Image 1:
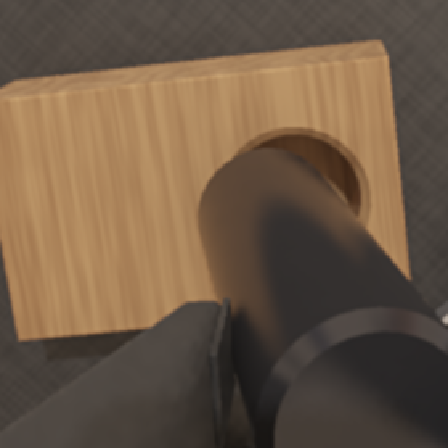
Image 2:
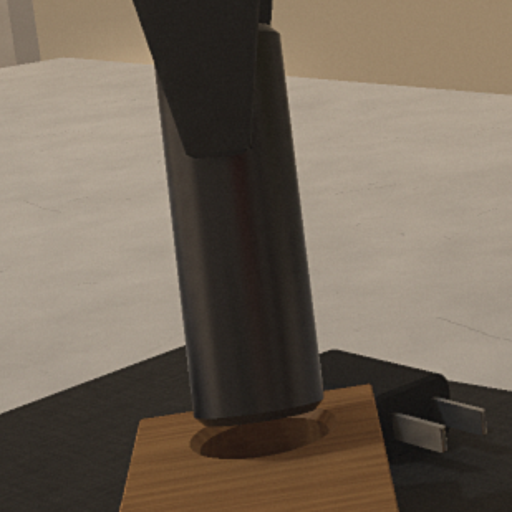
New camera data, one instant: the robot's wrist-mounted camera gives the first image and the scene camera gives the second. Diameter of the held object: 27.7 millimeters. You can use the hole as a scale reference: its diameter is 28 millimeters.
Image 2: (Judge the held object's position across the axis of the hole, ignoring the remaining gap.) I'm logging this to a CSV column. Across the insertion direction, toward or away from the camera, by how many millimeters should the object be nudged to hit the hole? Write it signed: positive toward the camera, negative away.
-6.0
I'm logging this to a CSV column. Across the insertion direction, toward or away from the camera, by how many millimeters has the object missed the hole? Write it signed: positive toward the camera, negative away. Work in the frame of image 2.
6.0
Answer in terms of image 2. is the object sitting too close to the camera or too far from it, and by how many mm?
too close to the camera, 6.0 mm
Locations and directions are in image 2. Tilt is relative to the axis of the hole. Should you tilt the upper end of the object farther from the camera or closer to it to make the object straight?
closer
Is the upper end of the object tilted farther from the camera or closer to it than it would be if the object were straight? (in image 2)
farther
